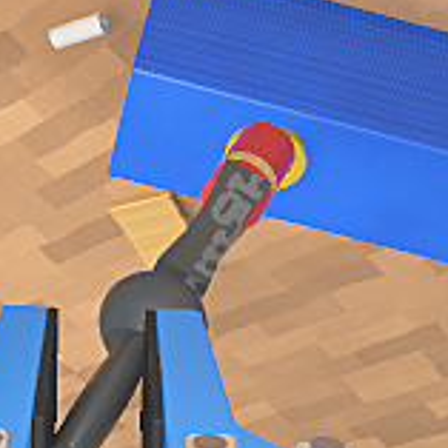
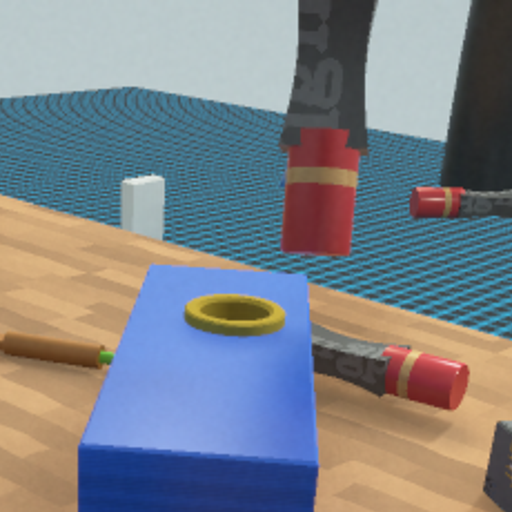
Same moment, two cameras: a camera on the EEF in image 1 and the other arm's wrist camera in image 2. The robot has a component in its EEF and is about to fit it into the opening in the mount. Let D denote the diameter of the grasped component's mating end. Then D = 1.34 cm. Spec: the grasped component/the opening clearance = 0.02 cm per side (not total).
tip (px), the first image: (268, 146)
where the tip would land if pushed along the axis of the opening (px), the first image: (271, 114)

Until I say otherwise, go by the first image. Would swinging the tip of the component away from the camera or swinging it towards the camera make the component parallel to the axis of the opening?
towards

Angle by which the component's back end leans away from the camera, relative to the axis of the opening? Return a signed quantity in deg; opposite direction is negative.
-3
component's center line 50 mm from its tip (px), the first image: (174, 291)
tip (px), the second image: (314, 253)
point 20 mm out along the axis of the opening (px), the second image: (242, 204)
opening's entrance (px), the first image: (265, 161)
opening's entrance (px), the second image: (235, 308)

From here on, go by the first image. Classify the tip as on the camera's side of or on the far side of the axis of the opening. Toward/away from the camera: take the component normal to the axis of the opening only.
camera's side

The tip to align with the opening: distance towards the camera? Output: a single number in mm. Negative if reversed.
-15
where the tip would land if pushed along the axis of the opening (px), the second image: (308, 309)
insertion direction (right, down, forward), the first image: [0.15, -0.71, 0.68]
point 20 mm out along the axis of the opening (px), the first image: (258, 220)
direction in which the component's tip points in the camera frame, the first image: [0.43, -0.61, 0.67]
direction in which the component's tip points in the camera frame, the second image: [-0.07, 0.98, 0.21]

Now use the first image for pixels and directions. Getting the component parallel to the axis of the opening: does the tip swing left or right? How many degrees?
left, 17°
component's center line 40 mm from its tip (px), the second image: (334, 31)

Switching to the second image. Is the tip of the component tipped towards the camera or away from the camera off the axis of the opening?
towards

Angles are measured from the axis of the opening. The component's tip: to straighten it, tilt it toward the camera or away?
Away, by 17°.
